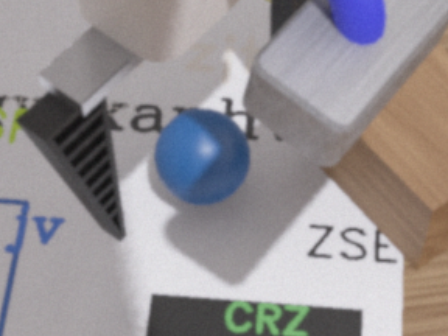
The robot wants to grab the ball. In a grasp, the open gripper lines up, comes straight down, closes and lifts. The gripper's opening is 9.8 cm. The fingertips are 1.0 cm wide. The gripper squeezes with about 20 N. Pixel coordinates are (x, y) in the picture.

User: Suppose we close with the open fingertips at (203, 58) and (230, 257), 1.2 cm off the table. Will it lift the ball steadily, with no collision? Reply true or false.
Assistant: true
